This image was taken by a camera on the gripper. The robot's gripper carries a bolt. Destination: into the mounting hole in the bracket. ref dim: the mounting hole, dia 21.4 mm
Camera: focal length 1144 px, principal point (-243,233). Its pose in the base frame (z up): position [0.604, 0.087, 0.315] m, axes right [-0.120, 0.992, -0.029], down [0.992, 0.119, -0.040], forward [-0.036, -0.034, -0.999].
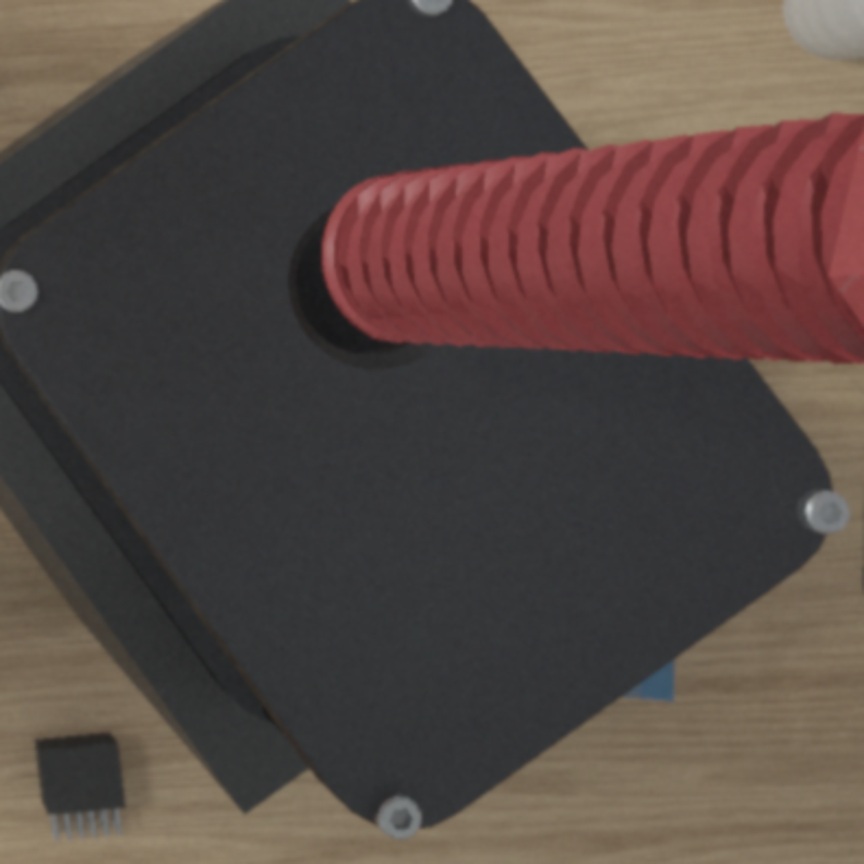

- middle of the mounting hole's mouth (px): (375,283)
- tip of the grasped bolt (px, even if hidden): (390,257)
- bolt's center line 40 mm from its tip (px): (752,243)
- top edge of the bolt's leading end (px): (387,180)
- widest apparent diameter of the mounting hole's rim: 148 px
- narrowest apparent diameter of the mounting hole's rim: 143 px
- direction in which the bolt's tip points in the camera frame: [-0.21, 0.05, 0.98]
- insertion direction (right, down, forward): [0.03, 0.04, 1.00]
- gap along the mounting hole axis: 34.9 mm
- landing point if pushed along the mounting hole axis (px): (267,261)
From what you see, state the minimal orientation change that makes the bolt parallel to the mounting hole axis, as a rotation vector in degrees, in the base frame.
[14, 2, 0]
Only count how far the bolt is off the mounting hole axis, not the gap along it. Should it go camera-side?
No.
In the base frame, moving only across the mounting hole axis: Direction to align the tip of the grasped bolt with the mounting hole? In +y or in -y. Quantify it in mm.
+y, 16.0 mm
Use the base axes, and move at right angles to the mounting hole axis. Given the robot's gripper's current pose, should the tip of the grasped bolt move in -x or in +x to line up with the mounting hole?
+x
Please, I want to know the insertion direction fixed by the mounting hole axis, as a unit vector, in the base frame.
[0.00, 0.00, -1.00]
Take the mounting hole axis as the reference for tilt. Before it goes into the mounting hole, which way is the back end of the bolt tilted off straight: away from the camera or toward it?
The back end is tilted 14° away from the camera.
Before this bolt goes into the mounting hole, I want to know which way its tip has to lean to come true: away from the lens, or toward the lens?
Away from the lens
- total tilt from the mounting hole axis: 14°
